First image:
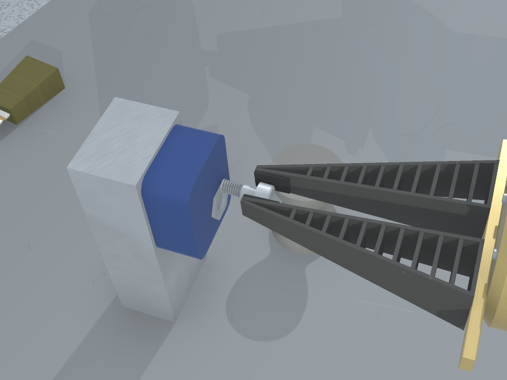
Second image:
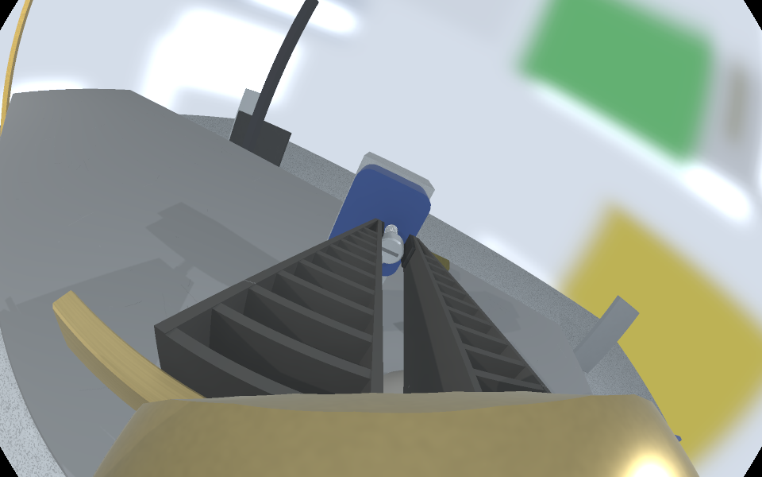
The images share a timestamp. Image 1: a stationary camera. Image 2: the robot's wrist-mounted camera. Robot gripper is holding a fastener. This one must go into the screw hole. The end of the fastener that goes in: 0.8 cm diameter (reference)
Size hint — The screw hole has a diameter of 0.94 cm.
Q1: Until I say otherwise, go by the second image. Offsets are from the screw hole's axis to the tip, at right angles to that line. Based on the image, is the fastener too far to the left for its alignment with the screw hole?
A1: No

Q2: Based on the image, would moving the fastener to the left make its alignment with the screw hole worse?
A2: No

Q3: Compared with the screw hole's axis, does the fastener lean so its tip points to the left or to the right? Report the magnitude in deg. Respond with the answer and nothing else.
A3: right, 1 degree

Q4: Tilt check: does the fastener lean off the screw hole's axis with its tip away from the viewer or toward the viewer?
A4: toward

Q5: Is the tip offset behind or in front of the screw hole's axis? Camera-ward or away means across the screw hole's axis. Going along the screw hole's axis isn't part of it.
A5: in front

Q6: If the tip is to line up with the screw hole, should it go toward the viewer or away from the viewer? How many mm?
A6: away, 13.4 mm
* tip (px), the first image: (222, 185)
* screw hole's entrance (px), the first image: (221, 202)
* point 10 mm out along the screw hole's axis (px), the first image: (238, 206)
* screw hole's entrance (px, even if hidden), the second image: (379, 248)
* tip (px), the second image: (391, 230)
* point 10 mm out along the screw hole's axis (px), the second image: (378, 255)
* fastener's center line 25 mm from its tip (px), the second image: (389, 249)
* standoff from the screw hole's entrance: 1.3 mm
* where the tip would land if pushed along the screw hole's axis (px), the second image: (391, 229)
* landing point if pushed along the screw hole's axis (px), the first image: (220, 184)

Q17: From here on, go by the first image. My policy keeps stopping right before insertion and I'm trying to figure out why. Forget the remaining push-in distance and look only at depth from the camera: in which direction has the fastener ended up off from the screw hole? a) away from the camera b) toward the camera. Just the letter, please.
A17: b

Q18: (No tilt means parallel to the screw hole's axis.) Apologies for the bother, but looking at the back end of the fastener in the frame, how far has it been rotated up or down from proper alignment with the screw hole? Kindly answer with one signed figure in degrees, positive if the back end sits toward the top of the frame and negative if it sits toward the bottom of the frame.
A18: -2°

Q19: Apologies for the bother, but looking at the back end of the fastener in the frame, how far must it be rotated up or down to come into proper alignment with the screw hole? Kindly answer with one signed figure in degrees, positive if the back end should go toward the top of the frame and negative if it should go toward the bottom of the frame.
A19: +2°
